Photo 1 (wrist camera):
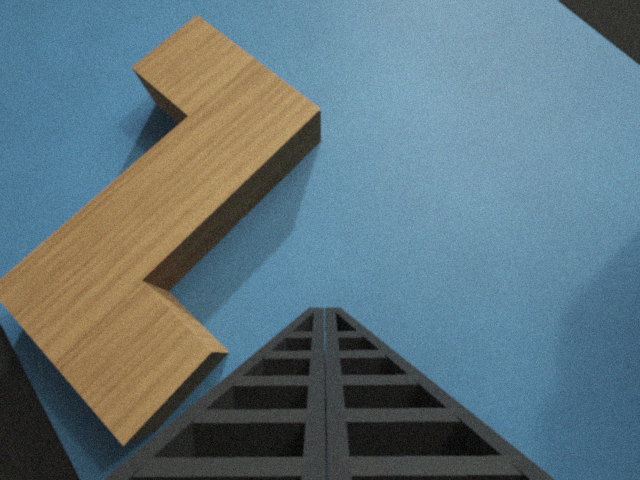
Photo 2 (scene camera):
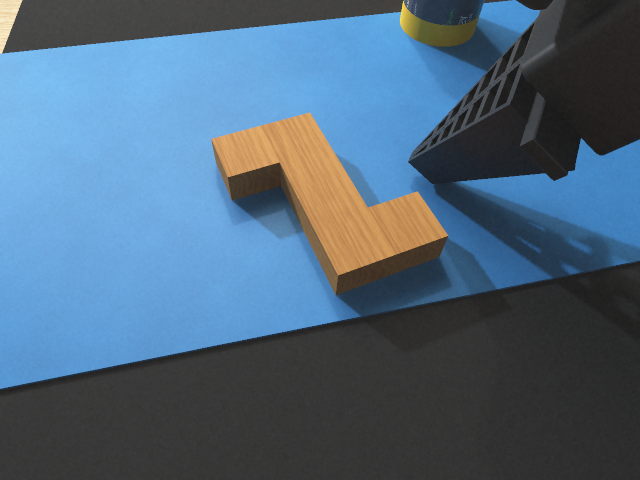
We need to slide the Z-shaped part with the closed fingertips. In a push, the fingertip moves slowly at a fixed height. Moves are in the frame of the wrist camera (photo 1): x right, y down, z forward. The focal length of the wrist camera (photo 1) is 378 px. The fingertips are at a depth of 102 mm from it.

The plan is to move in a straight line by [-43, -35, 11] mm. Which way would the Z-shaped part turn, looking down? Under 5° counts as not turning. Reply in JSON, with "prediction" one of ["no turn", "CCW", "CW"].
{"prediction": "no turn"}

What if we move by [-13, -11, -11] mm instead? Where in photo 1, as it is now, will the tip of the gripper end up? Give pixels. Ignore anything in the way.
[273, 304]

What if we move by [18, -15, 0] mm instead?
[390, 282]
